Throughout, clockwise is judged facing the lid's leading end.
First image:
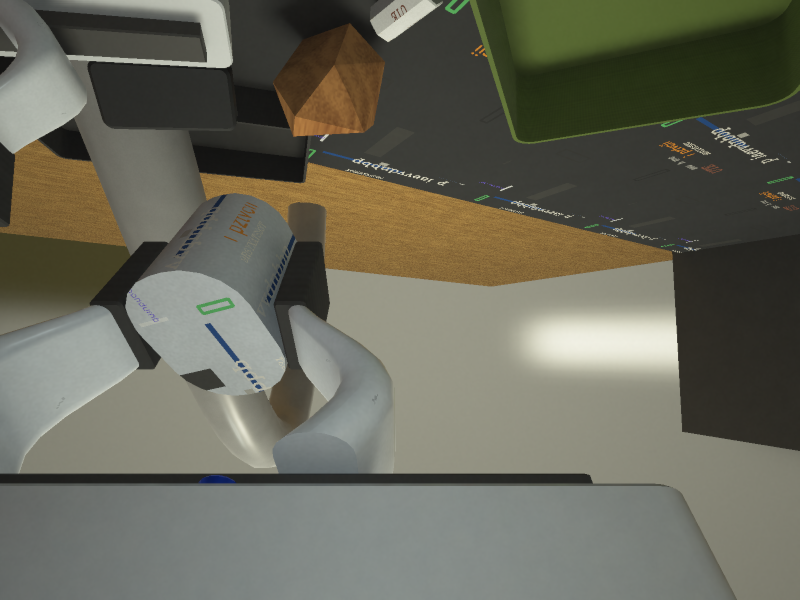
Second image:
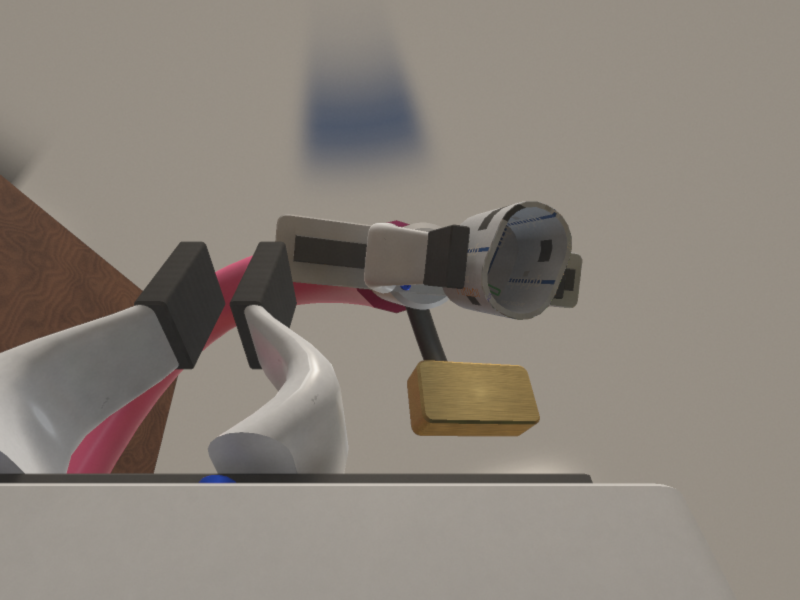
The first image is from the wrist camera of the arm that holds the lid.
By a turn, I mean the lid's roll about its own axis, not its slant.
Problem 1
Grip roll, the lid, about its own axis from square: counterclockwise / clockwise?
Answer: clockwise
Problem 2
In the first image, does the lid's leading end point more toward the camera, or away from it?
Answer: away
